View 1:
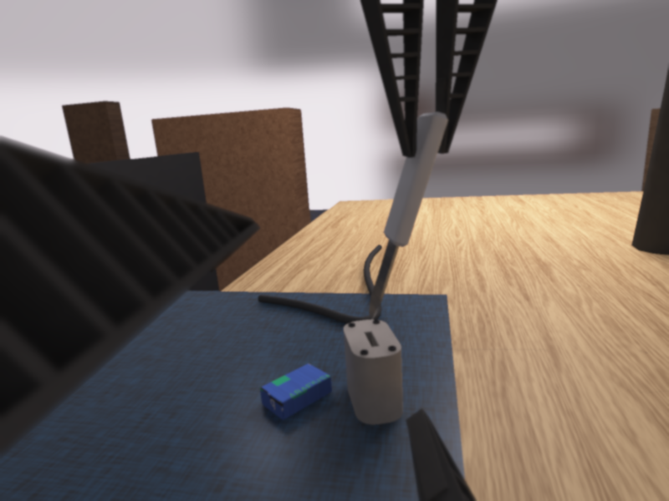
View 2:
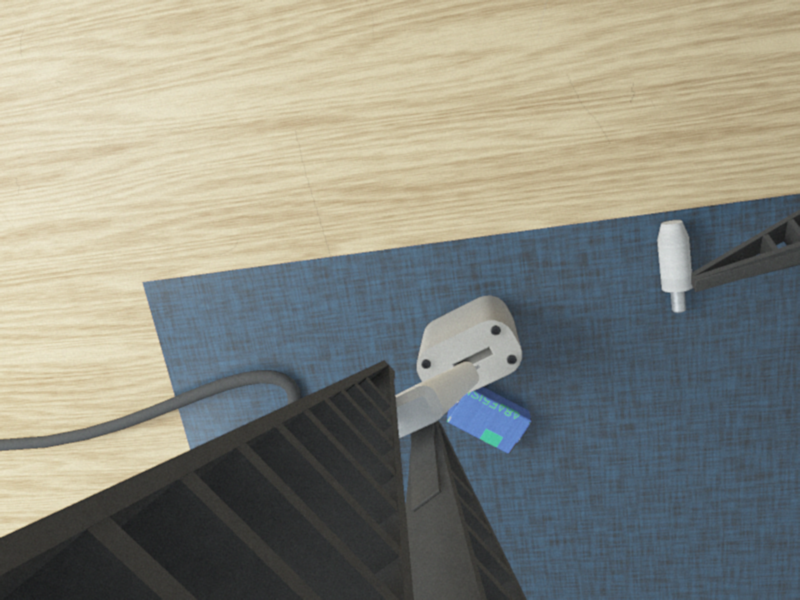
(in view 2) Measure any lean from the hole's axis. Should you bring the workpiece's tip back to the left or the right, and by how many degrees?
The left, 8°
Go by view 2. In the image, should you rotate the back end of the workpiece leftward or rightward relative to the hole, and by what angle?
Rightward, 8°
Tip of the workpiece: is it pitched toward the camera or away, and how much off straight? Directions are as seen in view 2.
Away, 18°
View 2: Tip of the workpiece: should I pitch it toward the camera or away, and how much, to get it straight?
Toward, 18°
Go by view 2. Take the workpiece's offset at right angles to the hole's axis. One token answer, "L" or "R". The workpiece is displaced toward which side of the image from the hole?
L
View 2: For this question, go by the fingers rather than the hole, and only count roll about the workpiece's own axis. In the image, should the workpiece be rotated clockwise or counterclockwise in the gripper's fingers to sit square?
counterclockwise
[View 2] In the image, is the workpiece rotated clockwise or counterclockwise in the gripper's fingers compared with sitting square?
clockwise
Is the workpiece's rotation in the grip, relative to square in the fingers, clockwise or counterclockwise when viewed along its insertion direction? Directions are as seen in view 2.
Clockwise
